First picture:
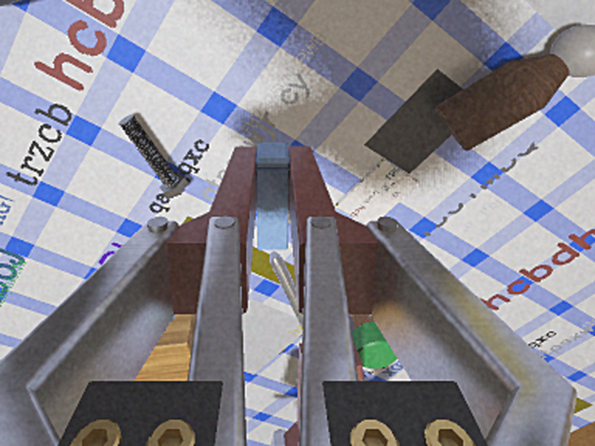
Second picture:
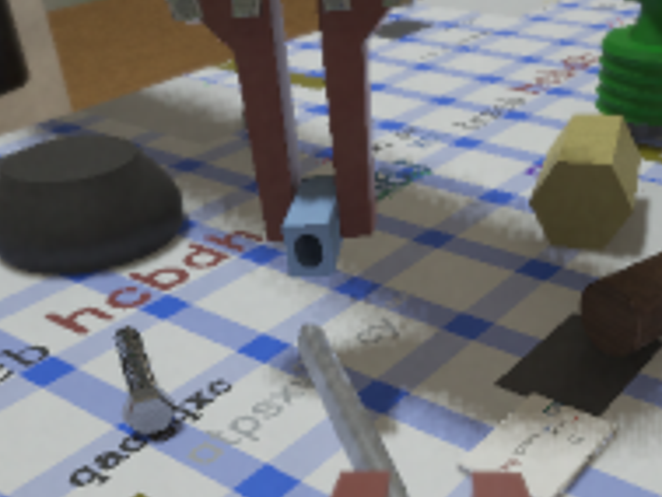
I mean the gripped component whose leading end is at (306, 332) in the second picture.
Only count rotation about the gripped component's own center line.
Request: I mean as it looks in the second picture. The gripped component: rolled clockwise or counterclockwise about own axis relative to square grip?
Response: Clockwise
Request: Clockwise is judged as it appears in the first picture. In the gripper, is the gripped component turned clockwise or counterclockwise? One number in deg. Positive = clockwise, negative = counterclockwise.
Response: -18
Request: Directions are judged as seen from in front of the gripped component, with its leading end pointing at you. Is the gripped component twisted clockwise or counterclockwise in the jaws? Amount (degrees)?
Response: Counterclockwise, 18°
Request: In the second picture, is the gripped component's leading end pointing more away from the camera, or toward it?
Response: Away
